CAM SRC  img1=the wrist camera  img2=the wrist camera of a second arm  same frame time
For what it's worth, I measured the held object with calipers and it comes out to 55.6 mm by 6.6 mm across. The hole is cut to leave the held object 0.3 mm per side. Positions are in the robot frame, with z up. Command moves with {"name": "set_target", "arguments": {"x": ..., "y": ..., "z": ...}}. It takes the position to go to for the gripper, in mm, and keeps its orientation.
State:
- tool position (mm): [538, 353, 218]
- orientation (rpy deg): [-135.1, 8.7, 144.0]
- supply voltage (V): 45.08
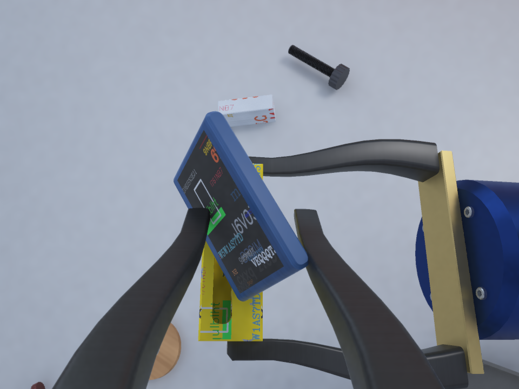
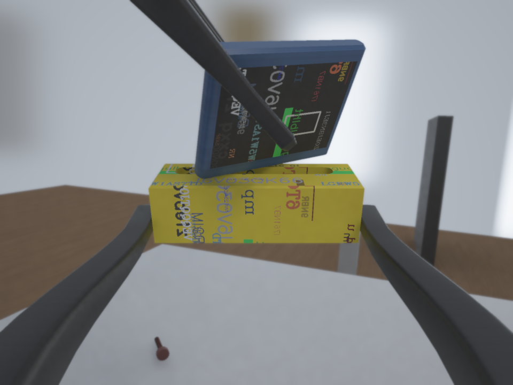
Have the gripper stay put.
{"name": "set_target", "arguments": {"x": 538, "y": 353, "z": 218}}
